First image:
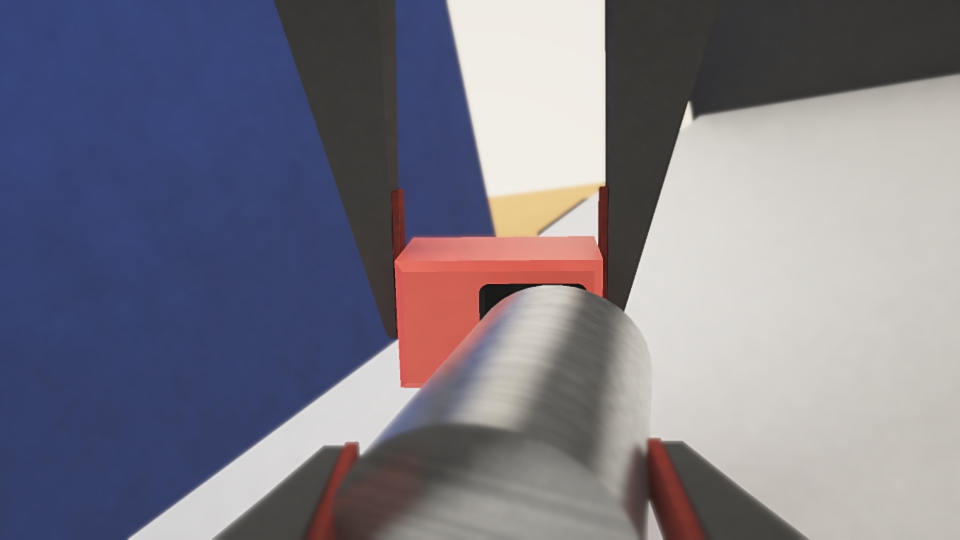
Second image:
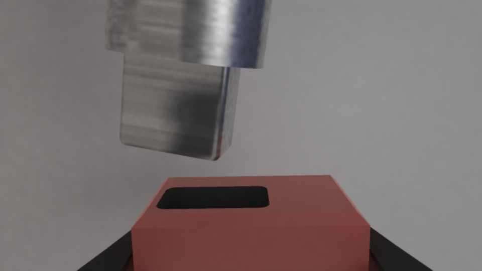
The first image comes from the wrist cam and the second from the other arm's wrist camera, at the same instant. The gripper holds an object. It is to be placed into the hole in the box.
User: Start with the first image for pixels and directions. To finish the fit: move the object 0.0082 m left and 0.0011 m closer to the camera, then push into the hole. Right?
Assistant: Not yet. Tilt the object's rear end 8° right and 3° farther from the camera, pivoting on its tip. Twist it 11° counterclockwise, as seen from its rear end. Then make that move, and guide it straight in.
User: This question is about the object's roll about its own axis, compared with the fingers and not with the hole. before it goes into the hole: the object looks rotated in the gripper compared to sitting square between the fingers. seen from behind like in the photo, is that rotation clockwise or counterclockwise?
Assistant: clockwise
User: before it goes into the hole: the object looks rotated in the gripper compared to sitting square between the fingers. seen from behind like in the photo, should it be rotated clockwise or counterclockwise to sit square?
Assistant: counterclockwise
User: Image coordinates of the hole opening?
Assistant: (533, 315)
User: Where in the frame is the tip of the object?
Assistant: (571, 334)
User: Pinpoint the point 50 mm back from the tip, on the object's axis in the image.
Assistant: (536, 419)
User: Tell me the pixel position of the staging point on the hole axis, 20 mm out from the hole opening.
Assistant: (532, 343)
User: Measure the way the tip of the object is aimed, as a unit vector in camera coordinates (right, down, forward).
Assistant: [0.22, -0.18, 0.96]
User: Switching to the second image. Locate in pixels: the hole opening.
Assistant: (214, 196)
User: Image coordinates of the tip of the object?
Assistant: (177, 145)
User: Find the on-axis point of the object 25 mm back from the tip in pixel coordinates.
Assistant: (187, 32)
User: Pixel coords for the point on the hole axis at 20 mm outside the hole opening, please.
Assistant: (211, 110)
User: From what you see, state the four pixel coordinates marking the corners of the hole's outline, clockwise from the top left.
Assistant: (167, 187), (266, 185), (270, 207), (153, 209)
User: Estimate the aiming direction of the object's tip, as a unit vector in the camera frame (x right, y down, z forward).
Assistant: [-0.12, 0.97, 0.23]
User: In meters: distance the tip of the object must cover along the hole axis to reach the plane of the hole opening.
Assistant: 0.0119 m
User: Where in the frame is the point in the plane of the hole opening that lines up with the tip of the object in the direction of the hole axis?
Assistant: (179, 196)
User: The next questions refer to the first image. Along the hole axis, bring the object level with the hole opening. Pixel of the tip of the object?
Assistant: (569, 318)
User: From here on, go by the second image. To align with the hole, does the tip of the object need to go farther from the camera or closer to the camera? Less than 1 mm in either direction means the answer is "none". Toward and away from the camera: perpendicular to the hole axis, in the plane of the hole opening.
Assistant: closer
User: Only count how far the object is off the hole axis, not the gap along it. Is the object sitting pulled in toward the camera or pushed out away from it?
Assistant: Pushed out away from the camera, 1.8 mm.
